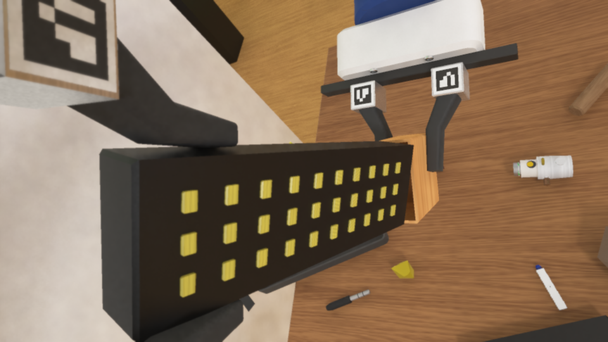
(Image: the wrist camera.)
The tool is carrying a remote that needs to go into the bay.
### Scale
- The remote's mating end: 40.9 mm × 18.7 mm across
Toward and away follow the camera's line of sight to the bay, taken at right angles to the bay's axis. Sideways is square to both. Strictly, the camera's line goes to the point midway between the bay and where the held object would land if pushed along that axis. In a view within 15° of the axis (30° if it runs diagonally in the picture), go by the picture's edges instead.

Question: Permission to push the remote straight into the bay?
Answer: No. Tilt the remote's back end 8° toward the bottom of the picture and 4° to the near side, pivoting on its tip. Twist it 11° counterclockwise, as seen from its back end. Shift the remote 2.7 mm to the far side. Then guide it straight in.

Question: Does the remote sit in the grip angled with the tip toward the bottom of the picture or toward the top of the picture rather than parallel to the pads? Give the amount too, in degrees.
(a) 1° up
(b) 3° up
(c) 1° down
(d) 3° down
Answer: b

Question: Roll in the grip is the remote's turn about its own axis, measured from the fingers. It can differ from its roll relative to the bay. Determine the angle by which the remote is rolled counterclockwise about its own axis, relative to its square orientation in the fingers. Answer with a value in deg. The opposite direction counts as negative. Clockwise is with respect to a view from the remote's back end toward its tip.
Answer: -10

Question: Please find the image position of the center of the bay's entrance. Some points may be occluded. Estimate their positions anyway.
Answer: (393, 182)

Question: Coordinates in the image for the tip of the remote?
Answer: (392, 181)

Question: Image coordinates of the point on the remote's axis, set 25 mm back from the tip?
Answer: (368, 187)

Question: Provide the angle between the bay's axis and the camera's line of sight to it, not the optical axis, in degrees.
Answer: 22

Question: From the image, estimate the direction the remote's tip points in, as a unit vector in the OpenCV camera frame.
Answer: [0.65, -0.08, 0.76]

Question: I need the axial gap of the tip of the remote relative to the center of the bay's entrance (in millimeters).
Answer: 6.8

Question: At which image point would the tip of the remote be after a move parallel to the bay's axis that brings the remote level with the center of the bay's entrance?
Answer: (397, 179)
